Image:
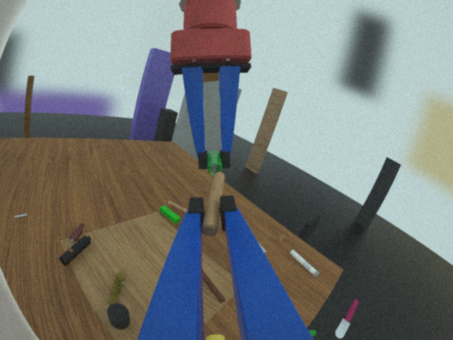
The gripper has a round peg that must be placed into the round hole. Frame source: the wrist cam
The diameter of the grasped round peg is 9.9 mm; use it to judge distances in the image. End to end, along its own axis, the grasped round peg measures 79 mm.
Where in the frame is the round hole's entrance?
(215, 169)
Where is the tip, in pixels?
(219, 176)
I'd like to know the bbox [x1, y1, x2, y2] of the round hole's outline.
[209, 164, 220, 174]
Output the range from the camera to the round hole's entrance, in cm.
19.2 cm
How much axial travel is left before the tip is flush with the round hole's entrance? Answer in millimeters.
6.0 mm
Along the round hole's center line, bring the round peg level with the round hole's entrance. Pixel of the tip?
(219, 173)
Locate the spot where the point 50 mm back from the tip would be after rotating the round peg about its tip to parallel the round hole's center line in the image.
(223, 205)
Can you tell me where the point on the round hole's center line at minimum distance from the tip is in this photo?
(215, 171)
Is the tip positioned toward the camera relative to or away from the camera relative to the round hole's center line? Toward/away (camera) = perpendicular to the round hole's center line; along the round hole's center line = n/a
away
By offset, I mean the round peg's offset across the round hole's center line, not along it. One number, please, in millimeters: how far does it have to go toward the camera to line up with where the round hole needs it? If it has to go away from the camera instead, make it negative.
+4.8 mm
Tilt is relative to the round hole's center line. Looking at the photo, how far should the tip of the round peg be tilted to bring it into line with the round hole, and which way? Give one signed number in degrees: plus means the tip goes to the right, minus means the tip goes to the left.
-8.1°
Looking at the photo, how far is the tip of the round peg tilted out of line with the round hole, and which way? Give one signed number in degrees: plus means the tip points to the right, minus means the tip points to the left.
8.1°
